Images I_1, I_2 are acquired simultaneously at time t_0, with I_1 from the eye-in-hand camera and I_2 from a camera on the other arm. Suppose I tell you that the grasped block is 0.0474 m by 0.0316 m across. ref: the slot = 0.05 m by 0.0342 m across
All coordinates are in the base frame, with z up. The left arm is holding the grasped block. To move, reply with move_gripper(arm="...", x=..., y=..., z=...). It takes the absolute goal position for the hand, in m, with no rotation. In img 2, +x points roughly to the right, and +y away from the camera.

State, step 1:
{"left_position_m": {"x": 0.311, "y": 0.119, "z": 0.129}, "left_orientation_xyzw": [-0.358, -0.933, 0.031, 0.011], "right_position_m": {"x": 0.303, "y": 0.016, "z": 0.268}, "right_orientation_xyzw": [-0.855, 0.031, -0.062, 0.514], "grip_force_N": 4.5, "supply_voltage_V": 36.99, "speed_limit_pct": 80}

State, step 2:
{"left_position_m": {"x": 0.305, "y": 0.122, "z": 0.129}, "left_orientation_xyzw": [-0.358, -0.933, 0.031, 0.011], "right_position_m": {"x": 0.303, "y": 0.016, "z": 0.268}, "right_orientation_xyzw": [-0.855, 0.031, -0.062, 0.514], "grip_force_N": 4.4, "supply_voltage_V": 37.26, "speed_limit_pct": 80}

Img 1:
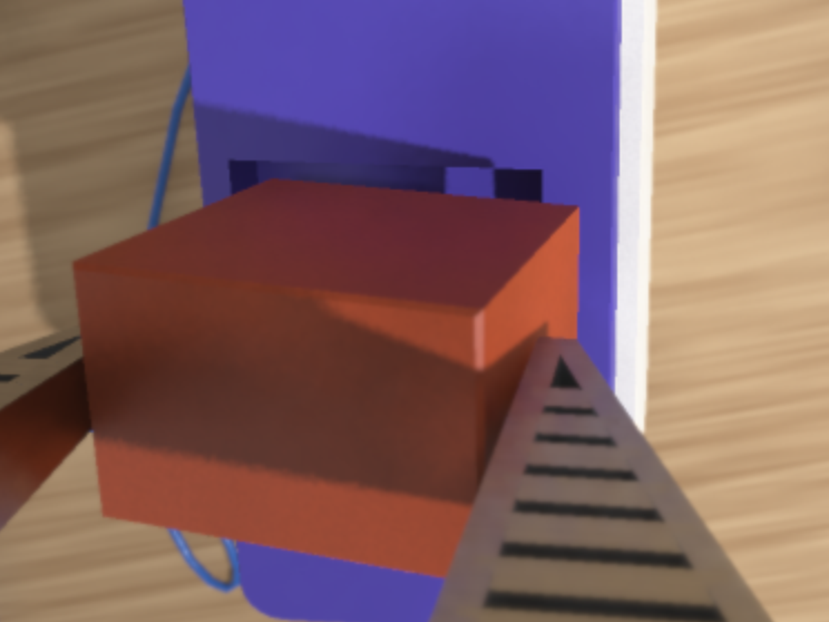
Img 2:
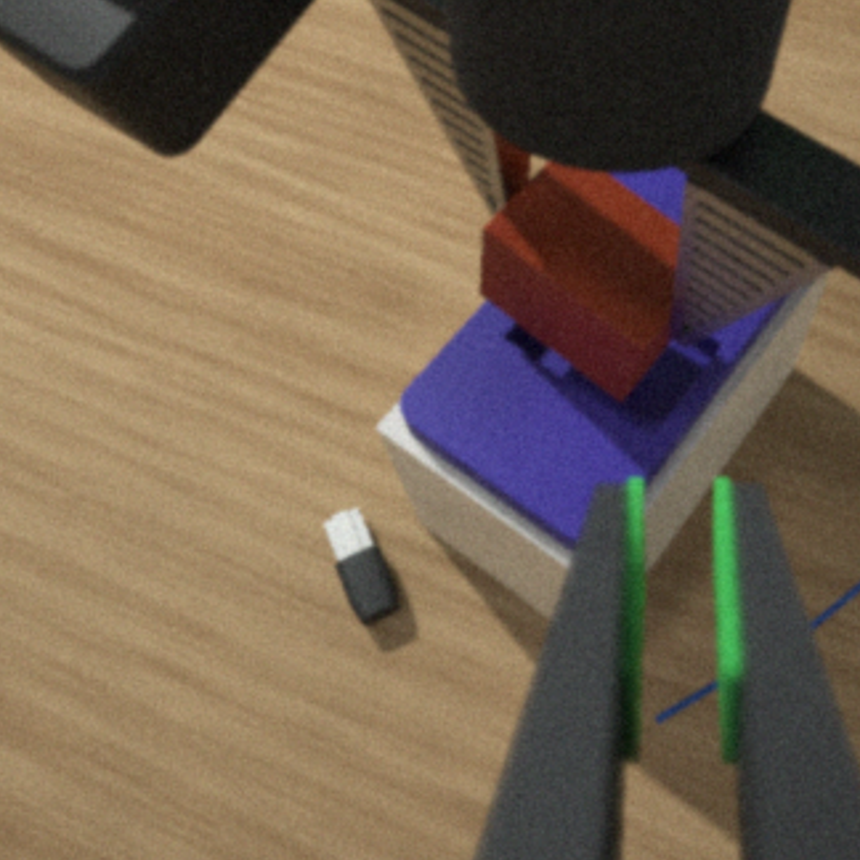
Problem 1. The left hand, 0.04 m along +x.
move_gripper(arm="left", x=0.345, y=0.122, z=0.129)
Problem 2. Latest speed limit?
80%
